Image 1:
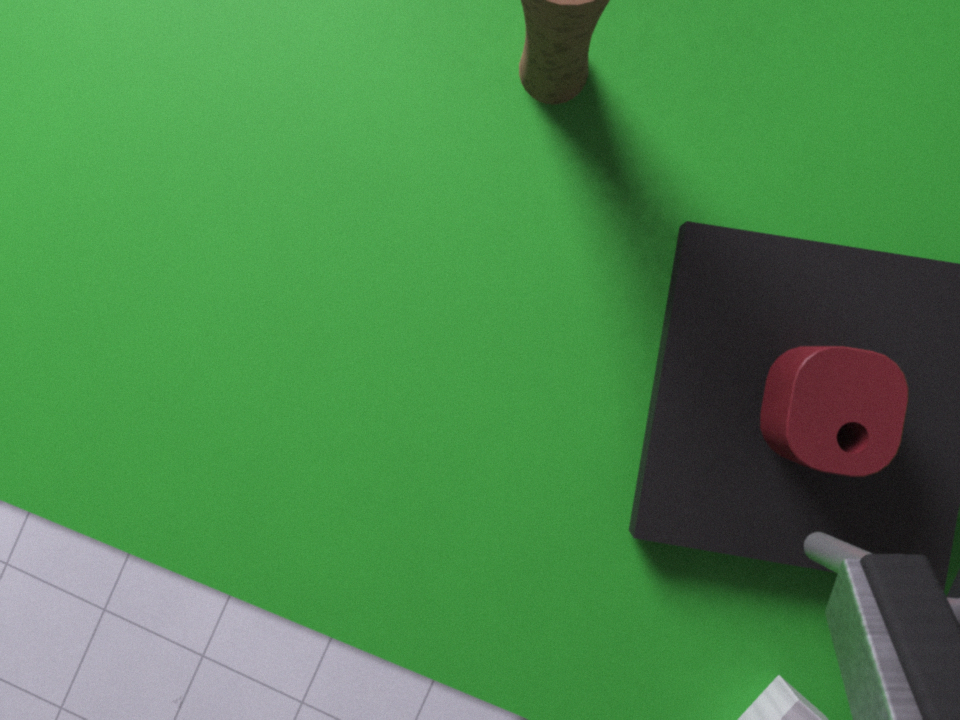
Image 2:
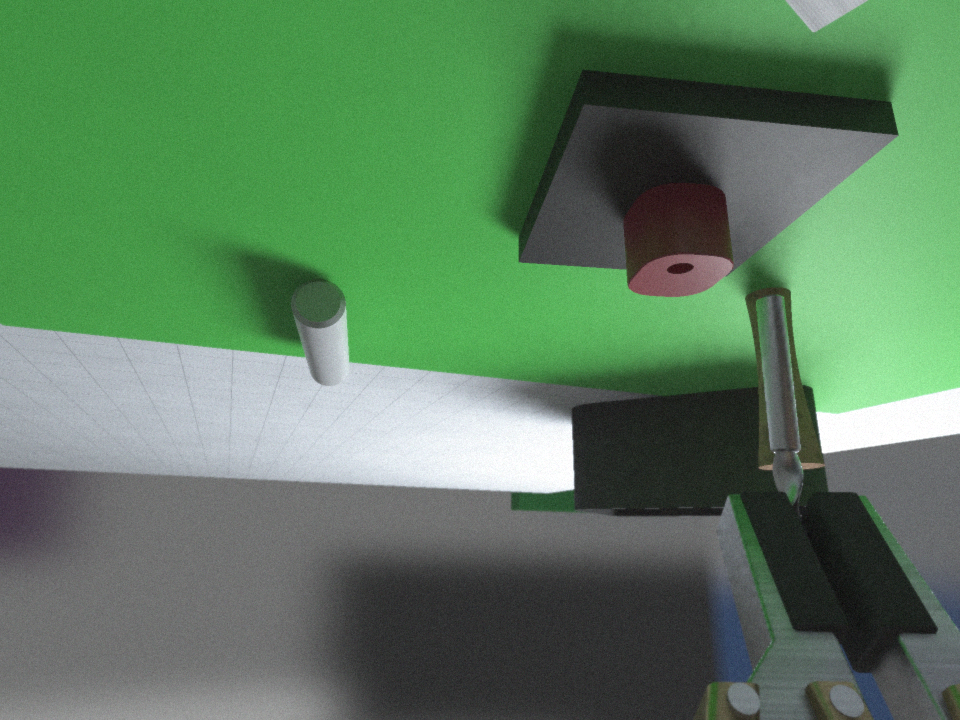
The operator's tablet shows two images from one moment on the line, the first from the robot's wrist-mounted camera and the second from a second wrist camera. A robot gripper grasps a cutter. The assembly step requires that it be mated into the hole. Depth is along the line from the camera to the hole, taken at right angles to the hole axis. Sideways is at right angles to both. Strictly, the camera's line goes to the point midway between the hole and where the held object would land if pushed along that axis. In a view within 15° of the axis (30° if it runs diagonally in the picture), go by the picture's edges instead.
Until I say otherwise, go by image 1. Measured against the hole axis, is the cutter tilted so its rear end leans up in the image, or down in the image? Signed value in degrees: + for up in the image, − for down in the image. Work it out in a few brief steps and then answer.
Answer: Leading end at [817, 546]
50 mm back along its center line: [937, 603]
If it were straight, that would be at [936, 624]
The difference has a component of 20.0 px up in the image
At about 6.94 px/mm, that's 20.0 / 6.94 = 2.9 mm
Its rear end leans asin(2.9 / 50) = 3° that way, so its leading end points down in the image
=> +3
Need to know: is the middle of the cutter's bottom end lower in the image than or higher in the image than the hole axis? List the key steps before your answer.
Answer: Leading end at [817, 546], hole at [852, 437]
Gap along the axis ≈ 17.1 mm
Pushed straight in, it lands at [790, 528]
Its miss has a component of 108.3 px down in the image
Scale that way ≈ 4.55 px/mm
Offset = 108.3 / 4.55 = 23.8 mm
=> Lower
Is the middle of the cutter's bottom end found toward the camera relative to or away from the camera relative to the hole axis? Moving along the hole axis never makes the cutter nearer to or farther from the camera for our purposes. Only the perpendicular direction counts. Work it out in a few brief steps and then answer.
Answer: Image 1: leading end at [817, 546], hole at [852, 437]
Image 2: leading end at [769, 297], hole at [680, 268]
Let g be the gap along the axis, d the offset away from image 1's camera, and s the offset downward in image 1
s ≈ 23.8 mm
In image 1 it looks -0.8 mm out along the axis: 0.36 g + 0.92 d - 0.15 s = -0.8
In image 2 it looks 9.2 mm out along the axis: 0.91 g - 0.27 d - 0.31 s = 9.2
Solving: g = 17.1 mm, d = -3.7 mm
=> Toward
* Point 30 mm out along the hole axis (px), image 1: [914, 454]
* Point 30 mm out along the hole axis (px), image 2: [690, 375]
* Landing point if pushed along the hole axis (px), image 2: [760, 231]
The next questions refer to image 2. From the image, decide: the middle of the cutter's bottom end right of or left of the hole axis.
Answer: Right
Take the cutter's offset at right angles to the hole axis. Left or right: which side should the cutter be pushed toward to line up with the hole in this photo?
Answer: left
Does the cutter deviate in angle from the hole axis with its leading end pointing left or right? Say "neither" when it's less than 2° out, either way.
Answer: neither
